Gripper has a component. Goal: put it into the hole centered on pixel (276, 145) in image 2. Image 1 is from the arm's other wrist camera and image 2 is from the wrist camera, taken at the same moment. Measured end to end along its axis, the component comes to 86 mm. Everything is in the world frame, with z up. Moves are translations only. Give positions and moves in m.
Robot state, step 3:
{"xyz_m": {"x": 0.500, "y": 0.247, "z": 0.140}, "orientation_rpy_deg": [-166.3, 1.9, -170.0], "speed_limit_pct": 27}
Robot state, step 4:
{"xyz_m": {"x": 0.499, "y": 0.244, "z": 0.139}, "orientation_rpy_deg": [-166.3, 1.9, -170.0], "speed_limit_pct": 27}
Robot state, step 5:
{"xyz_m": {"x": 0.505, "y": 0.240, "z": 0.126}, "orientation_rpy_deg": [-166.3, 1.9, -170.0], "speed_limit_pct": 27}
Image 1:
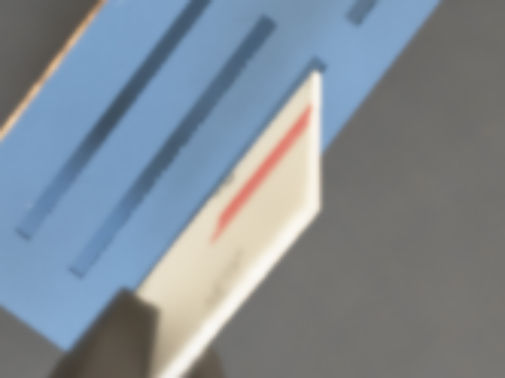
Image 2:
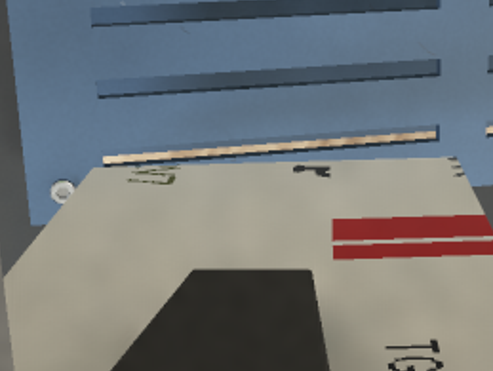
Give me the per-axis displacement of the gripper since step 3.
{"x": 0.005, "y": -0.007, "z": -0.014}
